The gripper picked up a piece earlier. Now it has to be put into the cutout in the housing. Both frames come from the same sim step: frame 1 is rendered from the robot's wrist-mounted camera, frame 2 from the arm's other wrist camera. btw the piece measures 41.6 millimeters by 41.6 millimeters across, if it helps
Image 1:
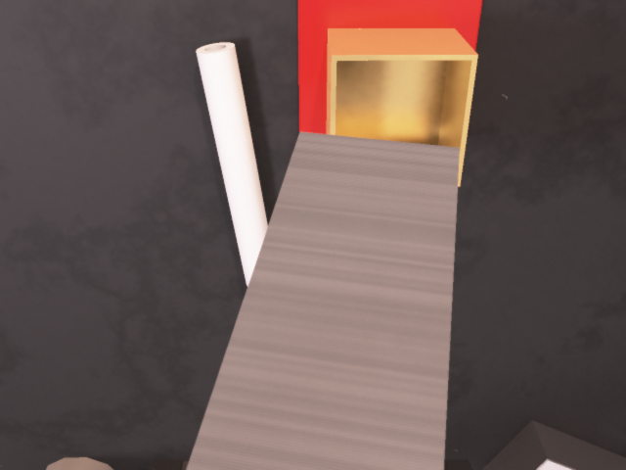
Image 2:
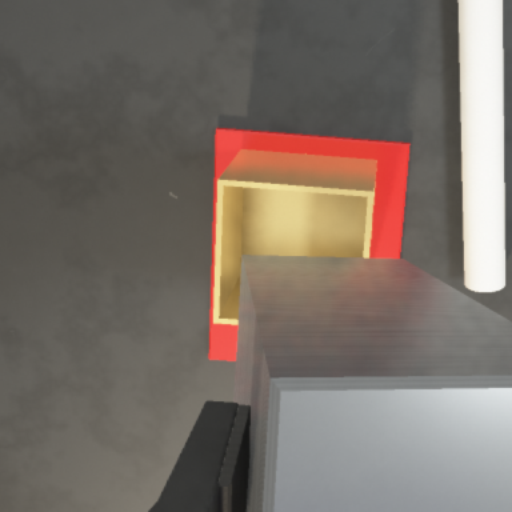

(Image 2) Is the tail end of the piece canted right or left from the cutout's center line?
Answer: right
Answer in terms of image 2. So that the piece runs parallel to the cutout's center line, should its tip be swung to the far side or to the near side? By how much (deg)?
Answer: near side, 18°
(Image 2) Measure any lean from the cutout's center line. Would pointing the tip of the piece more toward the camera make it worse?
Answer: No
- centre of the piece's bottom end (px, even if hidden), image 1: (374, 195)
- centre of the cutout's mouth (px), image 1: (399, 124)
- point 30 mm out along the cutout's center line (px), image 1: (412, 159)
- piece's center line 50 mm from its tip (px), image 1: (348, 341)
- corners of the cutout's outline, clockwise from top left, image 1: (336, 60), (472, 60), (455, 182), (334, 182)
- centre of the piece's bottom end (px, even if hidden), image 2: (319, 337)
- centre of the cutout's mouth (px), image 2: (291, 258)
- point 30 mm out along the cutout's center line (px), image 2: (278, 299)
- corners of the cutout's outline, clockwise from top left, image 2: (223, 185), (367, 196), (357, 328), (218, 318)
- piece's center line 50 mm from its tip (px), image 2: (350, 395)
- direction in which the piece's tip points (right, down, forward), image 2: [-0.22, 0.03, 0.97]
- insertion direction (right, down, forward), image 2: [0.00, -0.22, 0.97]
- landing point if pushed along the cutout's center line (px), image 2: (335, 259)
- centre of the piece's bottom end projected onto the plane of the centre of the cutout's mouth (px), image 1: (360, 127)
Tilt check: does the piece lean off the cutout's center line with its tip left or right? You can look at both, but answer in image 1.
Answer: right
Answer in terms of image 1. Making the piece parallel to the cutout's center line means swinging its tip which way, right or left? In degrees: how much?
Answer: left, 16°
